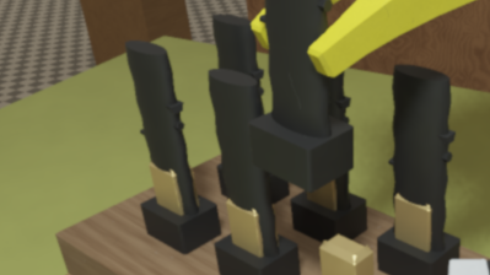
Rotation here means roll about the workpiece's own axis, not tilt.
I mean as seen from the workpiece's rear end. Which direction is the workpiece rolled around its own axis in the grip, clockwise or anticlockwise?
Anticlockwise
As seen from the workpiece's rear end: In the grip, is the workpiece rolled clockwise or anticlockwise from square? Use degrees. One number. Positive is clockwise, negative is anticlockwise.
-9
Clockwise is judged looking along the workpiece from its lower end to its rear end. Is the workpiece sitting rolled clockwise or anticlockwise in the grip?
Clockwise
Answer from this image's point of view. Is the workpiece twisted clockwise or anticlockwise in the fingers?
Anticlockwise
